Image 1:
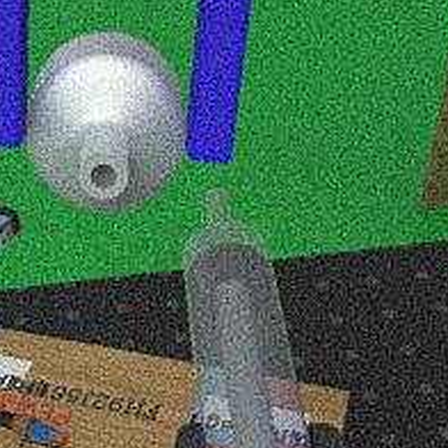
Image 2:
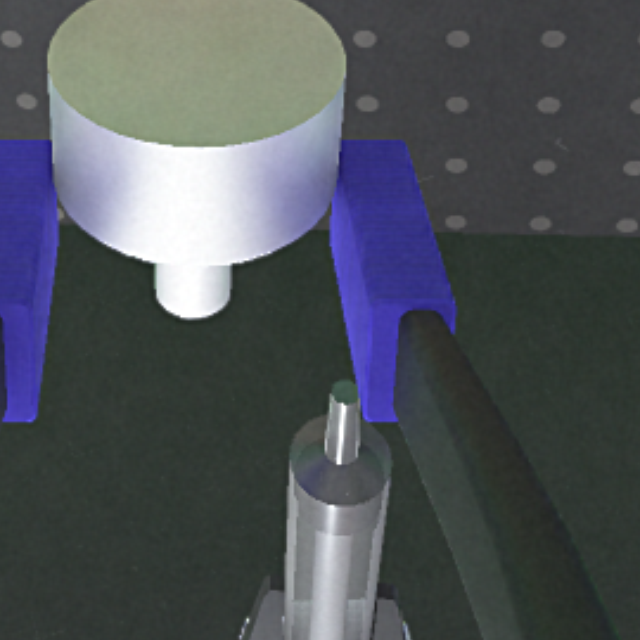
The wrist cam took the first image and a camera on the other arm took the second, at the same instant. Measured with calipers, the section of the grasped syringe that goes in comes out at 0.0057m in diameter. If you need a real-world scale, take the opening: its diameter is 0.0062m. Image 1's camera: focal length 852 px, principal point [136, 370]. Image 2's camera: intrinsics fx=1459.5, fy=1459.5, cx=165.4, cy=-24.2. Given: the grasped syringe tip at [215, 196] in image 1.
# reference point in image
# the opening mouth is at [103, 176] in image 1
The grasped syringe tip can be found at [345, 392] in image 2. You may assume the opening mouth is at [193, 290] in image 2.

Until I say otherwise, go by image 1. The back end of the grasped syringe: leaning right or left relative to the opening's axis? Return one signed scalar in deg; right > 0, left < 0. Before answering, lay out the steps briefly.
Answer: Tip at [215, 196]
50 mm back along its center line: [242, 360]
If it were straight, that would be at [239, 321]
The difference has a component of 3.3 px right
At about 5.72 px/mm, that's 3.3 / 5.72 = 0.6 mm
Its back end leans asin(0.6 / 50) = 1° that way, so its tip points left
Answer: 1
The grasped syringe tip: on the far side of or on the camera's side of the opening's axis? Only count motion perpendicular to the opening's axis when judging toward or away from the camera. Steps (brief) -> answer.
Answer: Image 1: tip at [215, 196], opening at [103, 176]
Image 2: tip at [345, 392], opening at [193, 290]
Let g be the gap along the axis, d the offset away from image 1's camera, and s the offset to the right in image 1
s ≈ 25.2 mm
In image 1 it looks 2.5 mm out along the axis: 0.4 g + 0.91 d - 0.14 s = 2.5
In image 2 it looks 15.6 mm out along the axis: 0.72 g - 0.69 d + 0.09 s = 15.6
Solving: g = 17.5 mm, d = -1.1 mm
Answer: Camera's side
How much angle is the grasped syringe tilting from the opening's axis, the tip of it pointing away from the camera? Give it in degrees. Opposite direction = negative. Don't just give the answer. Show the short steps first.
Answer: If it were straight, the grasped syringe would be seen about 25° from end-on
It's seen about 36° from end-on
Its back end leans 36 - 25 = 11° away from the camera, so its tip points towards the camera
Answer: -11
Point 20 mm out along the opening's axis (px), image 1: [101, 213]
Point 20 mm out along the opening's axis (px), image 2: [191, 380]
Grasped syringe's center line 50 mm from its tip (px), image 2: [333, 543]
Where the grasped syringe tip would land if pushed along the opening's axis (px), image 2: [353, 313]
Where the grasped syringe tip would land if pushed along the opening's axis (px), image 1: [209, 164]
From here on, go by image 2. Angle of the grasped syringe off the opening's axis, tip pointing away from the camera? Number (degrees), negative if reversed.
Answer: -10
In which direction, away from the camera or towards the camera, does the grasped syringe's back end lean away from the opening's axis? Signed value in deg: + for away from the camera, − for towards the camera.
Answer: 10
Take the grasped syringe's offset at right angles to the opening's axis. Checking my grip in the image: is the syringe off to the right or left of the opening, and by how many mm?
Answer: Right, 25.1 mm
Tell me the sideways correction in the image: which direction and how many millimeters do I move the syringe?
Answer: Left, 25.1 mm
